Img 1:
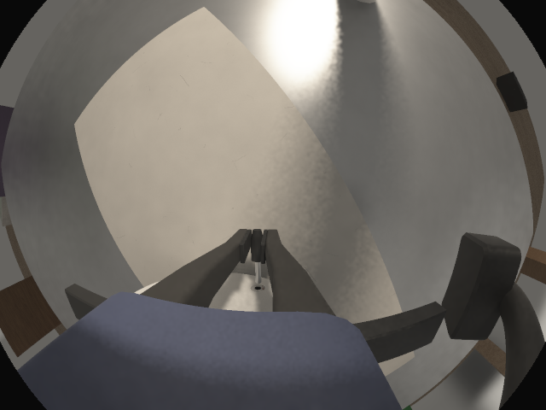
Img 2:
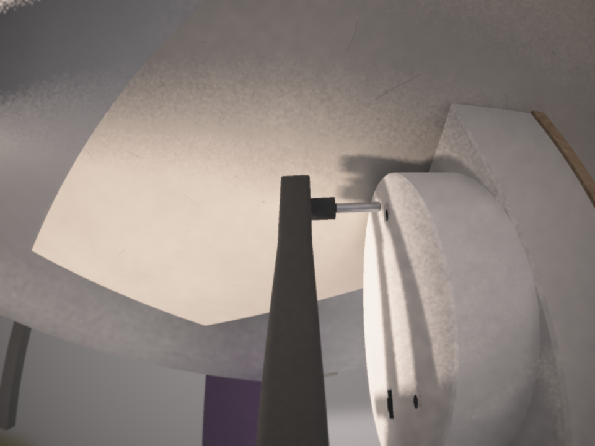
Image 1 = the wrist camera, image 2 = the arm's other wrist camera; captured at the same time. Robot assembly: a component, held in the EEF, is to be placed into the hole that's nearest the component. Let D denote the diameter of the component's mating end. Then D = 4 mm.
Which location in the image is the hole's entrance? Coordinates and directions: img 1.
(257, 288)
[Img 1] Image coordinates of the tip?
(258, 282)
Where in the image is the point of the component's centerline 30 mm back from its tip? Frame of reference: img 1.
(257, 242)
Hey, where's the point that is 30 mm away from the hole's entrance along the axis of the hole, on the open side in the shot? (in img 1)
(256, 247)
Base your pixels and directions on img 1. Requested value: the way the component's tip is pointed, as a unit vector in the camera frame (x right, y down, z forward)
[0.00, 0.99, 0.11]
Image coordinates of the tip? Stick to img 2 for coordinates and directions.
(380, 206)
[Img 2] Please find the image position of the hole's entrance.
(386, 215)
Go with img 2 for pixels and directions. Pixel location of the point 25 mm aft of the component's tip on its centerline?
(316, 208)
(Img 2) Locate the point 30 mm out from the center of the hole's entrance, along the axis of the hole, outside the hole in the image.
(309, 218)
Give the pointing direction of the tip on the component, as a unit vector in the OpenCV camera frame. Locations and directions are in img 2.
[1.00, -0.04, -0.05]
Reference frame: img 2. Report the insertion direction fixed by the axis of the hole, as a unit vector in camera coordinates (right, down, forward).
[1.00, -0.04, -0.05]
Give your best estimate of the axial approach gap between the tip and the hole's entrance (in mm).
2.0 mm
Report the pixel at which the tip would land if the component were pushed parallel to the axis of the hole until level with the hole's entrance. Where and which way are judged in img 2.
(385, 206)
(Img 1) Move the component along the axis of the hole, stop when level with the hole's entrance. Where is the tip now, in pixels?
(258, 285)
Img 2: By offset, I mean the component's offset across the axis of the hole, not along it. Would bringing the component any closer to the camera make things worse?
No
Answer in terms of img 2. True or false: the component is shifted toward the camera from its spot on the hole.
False
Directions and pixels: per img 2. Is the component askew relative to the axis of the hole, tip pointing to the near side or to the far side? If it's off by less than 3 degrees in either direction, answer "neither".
neither
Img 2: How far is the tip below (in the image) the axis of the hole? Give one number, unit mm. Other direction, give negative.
-3.4
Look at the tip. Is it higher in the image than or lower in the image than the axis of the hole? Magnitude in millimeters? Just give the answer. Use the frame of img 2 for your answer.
Higher, 3.4 mm
